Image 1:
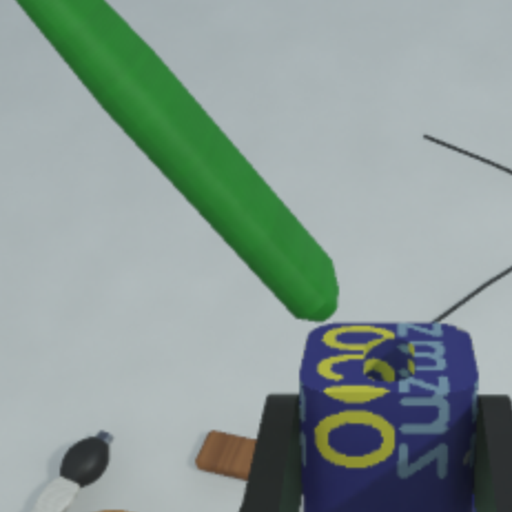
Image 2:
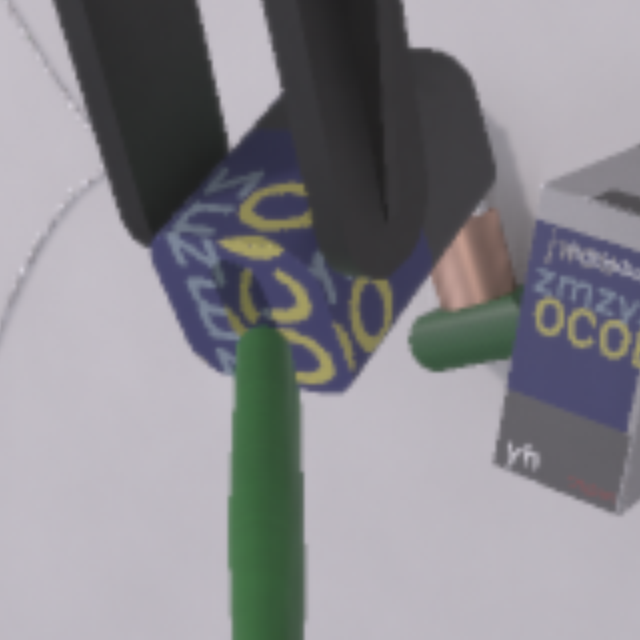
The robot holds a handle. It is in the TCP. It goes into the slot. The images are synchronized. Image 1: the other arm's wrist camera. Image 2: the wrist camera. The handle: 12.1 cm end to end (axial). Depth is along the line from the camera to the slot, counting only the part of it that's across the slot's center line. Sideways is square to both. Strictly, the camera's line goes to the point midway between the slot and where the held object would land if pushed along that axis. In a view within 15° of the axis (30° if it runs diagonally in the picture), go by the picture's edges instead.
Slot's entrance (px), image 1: (389, 358)
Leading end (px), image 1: (327, 303)
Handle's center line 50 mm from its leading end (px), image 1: (117, 66)
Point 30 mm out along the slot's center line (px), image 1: (390, 189)
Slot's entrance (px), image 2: (246, 307)
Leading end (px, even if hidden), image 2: (268, 364)
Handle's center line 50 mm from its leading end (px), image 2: (267, 579)
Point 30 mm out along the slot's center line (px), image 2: (130, 452)
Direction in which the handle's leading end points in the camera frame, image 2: [-0.01, -0.48, 0.87]
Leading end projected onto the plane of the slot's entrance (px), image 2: (305, 315)
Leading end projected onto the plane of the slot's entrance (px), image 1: (328, 358)
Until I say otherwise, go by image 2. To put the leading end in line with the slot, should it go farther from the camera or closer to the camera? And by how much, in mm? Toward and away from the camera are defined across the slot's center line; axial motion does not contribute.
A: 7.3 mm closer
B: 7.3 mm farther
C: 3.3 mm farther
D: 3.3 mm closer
B
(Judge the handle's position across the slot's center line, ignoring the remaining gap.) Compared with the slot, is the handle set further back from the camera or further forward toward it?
Further forward
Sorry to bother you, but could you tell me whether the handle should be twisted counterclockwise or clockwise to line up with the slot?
Counterclockwise
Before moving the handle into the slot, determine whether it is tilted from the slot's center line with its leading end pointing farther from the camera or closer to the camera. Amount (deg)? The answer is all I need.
Farther, 34°
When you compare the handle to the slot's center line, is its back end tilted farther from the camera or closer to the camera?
Closer
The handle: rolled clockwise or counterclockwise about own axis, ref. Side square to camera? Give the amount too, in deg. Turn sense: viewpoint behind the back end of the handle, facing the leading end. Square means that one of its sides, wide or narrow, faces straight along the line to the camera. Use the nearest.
Counterclockwise, 10°
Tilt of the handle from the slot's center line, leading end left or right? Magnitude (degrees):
Left, 16°
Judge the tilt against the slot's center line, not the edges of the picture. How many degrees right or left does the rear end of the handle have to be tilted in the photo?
16° left.
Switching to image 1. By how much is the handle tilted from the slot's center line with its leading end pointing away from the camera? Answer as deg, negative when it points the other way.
12
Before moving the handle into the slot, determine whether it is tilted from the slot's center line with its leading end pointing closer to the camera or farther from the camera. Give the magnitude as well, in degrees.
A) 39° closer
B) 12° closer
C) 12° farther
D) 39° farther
C
